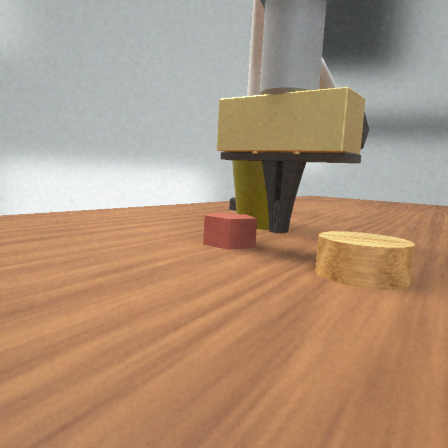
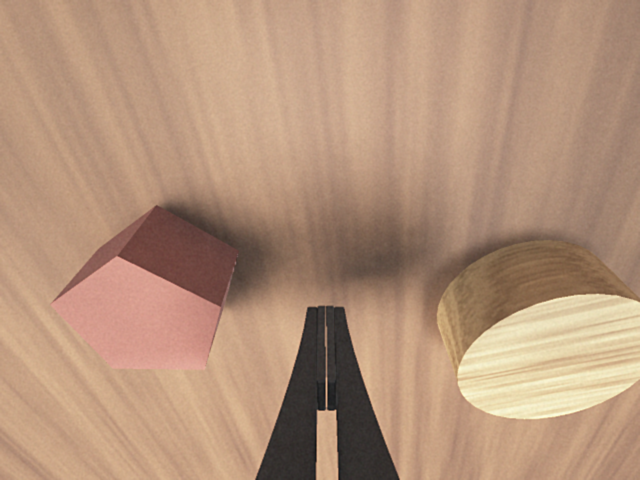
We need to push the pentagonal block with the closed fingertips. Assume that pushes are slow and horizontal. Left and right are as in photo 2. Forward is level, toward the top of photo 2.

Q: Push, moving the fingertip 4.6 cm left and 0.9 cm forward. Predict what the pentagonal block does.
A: It slides, and turns counterclockwise by about 25° (seen from above).

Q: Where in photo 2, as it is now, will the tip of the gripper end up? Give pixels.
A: (162, 296)

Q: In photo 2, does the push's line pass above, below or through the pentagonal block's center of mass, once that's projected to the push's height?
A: Above it
